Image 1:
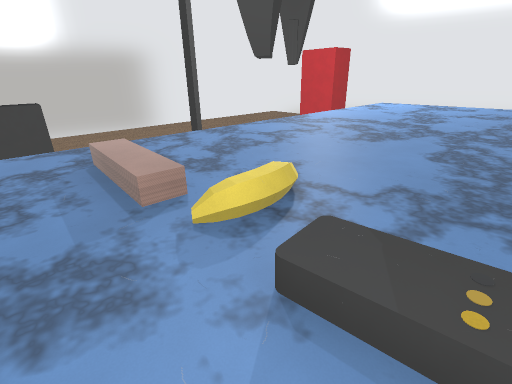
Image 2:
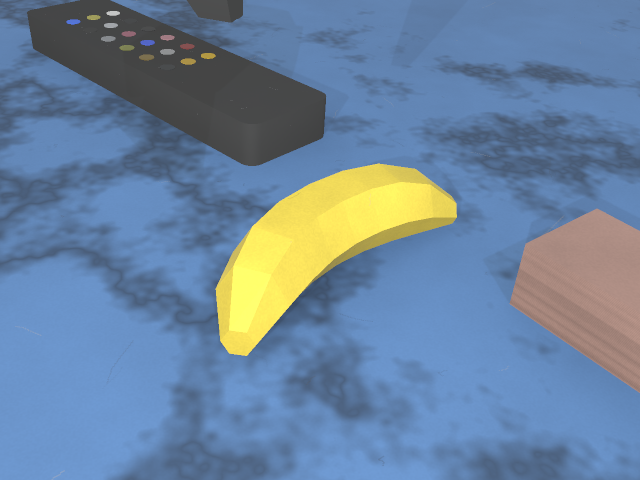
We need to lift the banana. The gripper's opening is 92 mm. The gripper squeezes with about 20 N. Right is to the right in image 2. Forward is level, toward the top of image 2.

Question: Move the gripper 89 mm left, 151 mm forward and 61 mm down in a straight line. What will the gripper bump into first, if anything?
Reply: Nothing
